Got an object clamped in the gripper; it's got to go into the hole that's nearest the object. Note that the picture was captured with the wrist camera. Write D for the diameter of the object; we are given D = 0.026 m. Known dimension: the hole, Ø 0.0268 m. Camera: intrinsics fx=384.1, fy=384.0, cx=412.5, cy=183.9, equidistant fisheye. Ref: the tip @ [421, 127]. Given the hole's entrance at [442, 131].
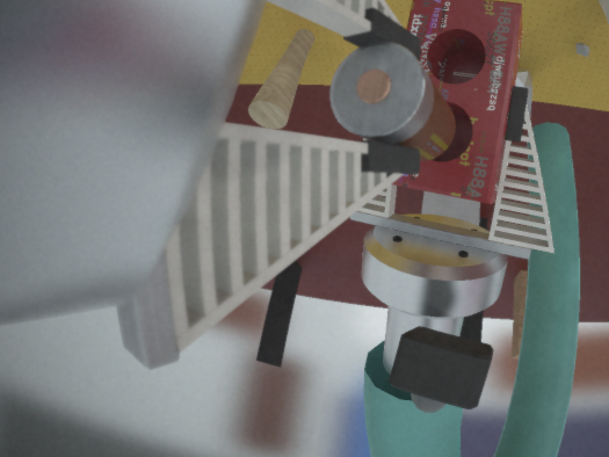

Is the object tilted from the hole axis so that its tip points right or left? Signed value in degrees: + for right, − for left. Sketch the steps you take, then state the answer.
Tip at [421, 127]
50 mm back along its center line: [374, 86]
If it were straight, that would be at [373, 94]
The difference has a component of 0.9 px right
At about 3.69 px/mm, that's 0.9 / 3.69 = 0.2 mm
Its back end leans asin(0.2 / 50) = 0° that way
Answer: 0
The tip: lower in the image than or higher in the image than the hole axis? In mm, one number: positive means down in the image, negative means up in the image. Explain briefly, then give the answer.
Tip at [421, 127], hole at [442, 131]
Gap along the axis ≈ 23.3 mm
Pushed straight in, it lands at [434, 136]
Its miss has a component of 4.7 px down in the image
Scale that way ≈ 2.27 px/mm
Offset = 4.7 / 2.27 = 2.1 mm
Answer: 2.1
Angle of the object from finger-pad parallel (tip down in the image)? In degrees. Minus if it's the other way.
4
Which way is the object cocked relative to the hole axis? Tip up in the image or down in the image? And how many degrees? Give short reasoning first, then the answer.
Tip at [421, 127]
50 mm back along its center line: [374, 86]
If it were straight, that would be at [373, 94]
The difference has a component of 7.7 px up in the image
At about 3.76 px/mm, that's 7.7 / 3.76 = 2.0 mm
Its back end leans asin(2.0 / 50) = 2° that way, so its tip points down in the image
Answer: down, 2°
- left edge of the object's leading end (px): [388, 128]
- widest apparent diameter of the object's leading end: 69 px
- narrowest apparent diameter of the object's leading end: 65 px
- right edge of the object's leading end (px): [455, 125]
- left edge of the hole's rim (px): [412, 132]
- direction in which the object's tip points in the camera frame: [0.26, 0.07, 0.96]
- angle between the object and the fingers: 13°
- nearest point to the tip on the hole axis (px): [430, 121]
